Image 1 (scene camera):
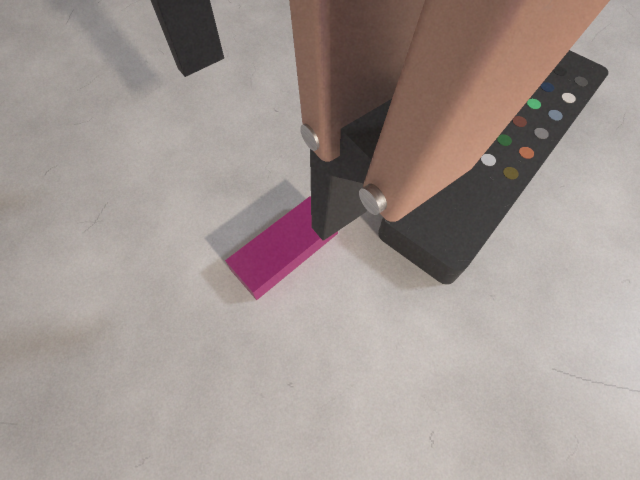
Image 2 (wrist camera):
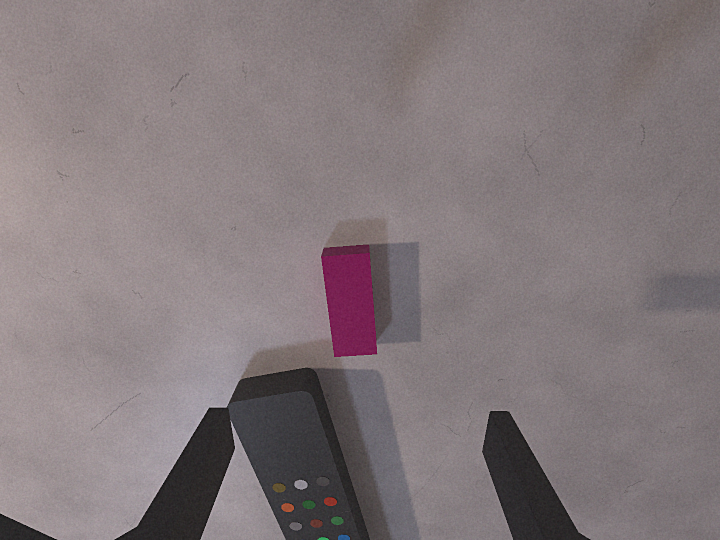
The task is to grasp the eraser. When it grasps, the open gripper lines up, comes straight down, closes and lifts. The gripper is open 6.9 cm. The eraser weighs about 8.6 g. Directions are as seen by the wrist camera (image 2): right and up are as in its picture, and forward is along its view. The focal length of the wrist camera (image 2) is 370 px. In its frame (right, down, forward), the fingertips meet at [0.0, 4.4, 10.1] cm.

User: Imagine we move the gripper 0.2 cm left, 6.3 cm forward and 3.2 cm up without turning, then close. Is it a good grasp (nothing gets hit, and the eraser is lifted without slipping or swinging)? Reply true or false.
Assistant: true

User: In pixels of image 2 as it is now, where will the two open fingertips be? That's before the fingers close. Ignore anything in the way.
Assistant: [277, 296] and [433, 298]

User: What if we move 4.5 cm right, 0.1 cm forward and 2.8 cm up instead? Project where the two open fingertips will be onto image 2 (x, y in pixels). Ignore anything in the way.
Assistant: [396, 325] and [647, 328]
